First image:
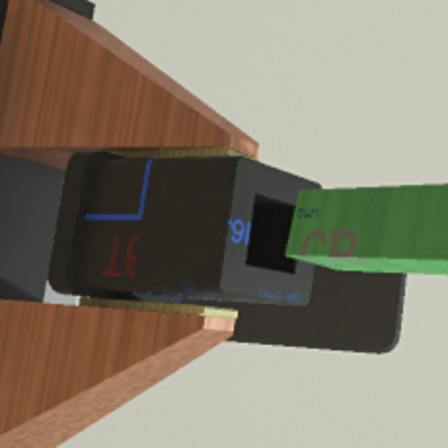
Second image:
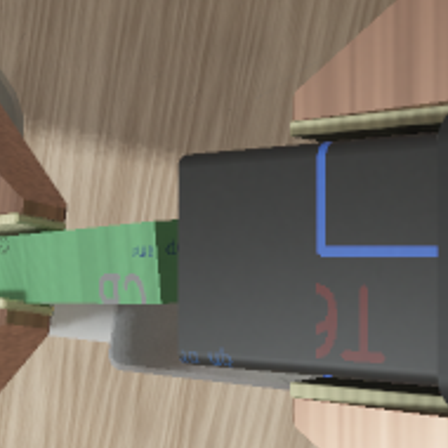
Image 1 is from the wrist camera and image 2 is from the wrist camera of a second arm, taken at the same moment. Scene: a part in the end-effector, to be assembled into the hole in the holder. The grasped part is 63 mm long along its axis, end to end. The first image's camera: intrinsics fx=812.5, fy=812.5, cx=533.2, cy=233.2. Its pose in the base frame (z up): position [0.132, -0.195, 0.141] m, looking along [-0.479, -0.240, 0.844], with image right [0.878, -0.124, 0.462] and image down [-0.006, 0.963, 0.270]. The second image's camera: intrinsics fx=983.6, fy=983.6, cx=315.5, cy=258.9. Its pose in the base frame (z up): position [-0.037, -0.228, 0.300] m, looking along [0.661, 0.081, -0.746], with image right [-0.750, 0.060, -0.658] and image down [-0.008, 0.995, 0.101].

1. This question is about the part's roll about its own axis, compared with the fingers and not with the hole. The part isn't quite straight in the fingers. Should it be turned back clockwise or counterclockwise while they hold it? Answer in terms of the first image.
It should be turned back counterclockwise, 14 degrees.
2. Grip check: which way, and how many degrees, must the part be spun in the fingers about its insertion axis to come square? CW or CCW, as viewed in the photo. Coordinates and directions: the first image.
CCW 14°
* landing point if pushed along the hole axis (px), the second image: (271, 259)
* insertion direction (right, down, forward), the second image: [0.80, 0.00, -0.60]
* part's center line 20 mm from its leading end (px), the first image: (419, 231)
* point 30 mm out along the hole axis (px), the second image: (59, 259)
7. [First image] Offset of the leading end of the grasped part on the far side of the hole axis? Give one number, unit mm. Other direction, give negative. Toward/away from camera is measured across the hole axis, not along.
-4
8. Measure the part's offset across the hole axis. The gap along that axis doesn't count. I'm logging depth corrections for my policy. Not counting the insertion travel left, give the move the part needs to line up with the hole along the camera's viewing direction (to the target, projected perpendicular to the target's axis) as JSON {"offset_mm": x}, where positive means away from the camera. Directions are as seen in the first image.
{"offset_mm": 4}
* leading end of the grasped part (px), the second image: (192, 259)
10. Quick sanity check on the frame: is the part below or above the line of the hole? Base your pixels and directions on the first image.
Above
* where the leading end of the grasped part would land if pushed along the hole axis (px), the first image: (256, 229)
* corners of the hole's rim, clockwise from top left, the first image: (256, 193), (303, 207), (294, 273), (246, 264)
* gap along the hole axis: 12 mm
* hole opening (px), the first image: (276, 234)
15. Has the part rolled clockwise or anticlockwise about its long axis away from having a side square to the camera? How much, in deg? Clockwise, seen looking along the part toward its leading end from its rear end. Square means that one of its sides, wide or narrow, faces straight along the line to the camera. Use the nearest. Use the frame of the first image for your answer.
clockwise, 15°
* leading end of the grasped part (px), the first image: (318, 230)
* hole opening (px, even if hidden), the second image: (244, 259)
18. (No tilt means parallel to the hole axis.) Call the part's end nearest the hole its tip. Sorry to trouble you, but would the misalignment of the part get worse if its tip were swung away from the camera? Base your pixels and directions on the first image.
Yes
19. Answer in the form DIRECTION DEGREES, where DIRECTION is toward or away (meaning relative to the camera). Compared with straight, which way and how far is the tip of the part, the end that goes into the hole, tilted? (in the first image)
away 12
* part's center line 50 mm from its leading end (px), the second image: (10, 267)
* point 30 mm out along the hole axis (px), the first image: (444, 238)
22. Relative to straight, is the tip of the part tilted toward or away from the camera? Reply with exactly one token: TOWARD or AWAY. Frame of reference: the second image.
TOWARD
